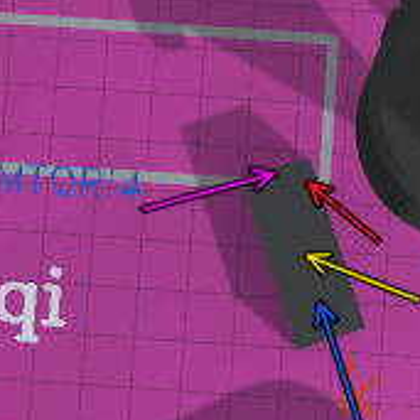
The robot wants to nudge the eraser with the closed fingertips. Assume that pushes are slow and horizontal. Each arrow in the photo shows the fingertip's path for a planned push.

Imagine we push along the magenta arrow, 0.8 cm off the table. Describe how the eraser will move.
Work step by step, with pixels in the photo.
The push goes from (143, 209) to (273, 174).
In the photo, it goes mostly right.
The center of mass is at (303, 253).
The push's line passes above the center of mass.
Pushing right, above the center of mass, turns it clockwise.
Answer: It slides, and turns clockwise by about 20° (seen from above).
